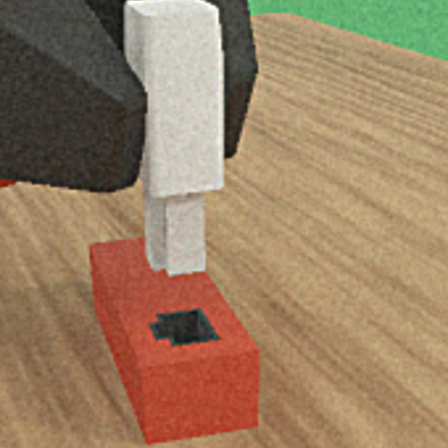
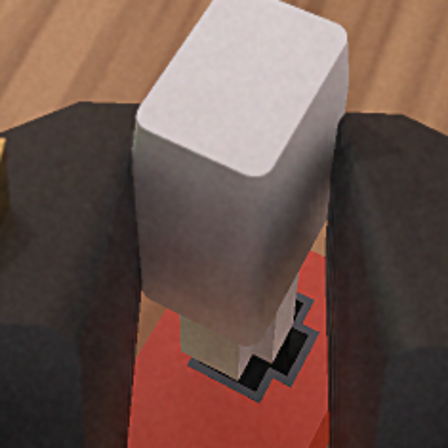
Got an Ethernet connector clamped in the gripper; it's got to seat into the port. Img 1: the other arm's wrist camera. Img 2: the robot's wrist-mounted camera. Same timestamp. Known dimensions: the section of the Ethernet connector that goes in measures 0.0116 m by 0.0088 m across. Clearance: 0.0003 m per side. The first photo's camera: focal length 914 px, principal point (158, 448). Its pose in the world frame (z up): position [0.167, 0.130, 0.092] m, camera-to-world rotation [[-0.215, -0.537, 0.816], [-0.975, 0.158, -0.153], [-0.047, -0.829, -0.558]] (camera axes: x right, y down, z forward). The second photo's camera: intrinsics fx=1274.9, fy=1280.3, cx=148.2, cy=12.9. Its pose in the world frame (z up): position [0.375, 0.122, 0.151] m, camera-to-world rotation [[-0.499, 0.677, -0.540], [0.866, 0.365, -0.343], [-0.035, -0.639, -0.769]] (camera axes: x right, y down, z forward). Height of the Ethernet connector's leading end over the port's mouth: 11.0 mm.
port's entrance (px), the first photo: (187, 326)
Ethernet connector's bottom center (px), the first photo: (179, 261)
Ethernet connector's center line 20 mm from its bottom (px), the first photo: (175, 151)
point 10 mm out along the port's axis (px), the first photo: (185, 276)
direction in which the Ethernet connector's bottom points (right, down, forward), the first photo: [0.05, 0.83, 0.56]
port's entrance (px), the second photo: (251, 332)
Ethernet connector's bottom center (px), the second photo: (235, 320)
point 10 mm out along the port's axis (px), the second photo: (254, 290)
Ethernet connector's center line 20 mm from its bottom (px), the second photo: (238, 222)
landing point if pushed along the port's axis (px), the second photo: (233, 365)
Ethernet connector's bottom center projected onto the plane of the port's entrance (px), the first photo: (181, 316)
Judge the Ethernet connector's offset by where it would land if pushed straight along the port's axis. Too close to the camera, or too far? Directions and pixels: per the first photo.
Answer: Too far.
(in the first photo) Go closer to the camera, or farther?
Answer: Closer.
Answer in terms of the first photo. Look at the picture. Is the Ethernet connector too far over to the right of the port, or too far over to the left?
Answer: left
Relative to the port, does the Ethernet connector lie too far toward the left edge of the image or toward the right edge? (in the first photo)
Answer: It lies too far toward the left edge.
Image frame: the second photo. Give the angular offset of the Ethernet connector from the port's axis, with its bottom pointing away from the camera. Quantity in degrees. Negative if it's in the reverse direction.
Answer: 0
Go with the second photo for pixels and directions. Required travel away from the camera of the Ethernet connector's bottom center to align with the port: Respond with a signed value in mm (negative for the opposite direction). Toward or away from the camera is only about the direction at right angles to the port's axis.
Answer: 4
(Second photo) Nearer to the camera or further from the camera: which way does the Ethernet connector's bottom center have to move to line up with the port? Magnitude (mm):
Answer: 4 mm further
